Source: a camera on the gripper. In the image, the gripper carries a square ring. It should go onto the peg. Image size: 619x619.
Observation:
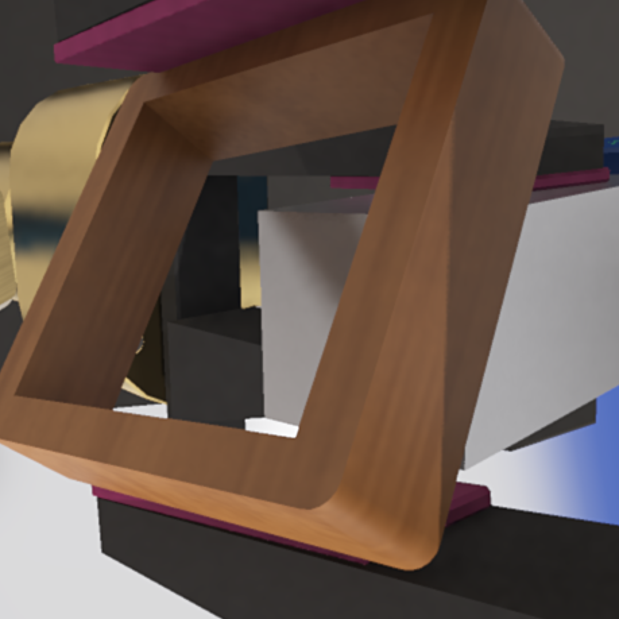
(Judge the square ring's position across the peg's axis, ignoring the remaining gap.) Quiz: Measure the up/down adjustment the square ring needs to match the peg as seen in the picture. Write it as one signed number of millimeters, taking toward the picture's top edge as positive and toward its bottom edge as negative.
-5 mm
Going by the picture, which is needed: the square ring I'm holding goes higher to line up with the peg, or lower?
lower
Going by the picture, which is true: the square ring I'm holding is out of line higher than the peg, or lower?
higher
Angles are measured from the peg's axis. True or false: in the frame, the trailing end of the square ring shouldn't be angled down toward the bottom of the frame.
False
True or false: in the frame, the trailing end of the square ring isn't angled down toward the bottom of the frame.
True
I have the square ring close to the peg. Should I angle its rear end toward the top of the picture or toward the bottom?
Bottom
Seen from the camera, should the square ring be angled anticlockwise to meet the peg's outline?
No
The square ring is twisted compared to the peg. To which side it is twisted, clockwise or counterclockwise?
Counterclockwise
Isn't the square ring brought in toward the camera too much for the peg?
Yes
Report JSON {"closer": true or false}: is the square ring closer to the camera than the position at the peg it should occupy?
{"closer": true}
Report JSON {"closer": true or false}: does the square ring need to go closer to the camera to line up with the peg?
{"closer": false}
